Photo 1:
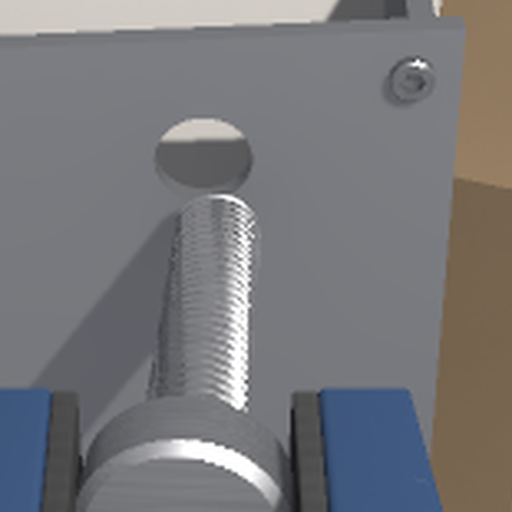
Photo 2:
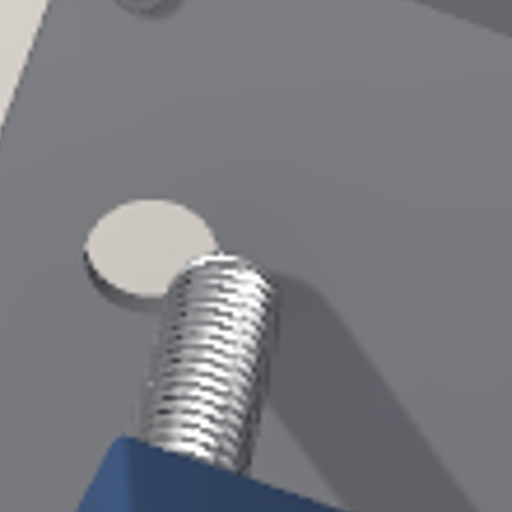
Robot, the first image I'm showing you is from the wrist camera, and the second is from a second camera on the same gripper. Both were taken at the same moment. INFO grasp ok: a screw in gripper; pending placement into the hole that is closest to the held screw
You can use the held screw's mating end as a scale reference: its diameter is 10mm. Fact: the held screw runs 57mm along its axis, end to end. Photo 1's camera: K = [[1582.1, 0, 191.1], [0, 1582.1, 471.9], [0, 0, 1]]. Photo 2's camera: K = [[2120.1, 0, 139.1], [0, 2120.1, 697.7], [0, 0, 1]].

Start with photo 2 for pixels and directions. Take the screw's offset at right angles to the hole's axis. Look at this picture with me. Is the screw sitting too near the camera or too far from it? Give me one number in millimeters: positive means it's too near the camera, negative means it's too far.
-1.1 mm
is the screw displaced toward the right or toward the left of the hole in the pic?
toward the right
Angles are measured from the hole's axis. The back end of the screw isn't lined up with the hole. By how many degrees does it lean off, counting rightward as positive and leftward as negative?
-9.8°
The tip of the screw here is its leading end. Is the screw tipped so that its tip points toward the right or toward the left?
Its tip points toward the right.
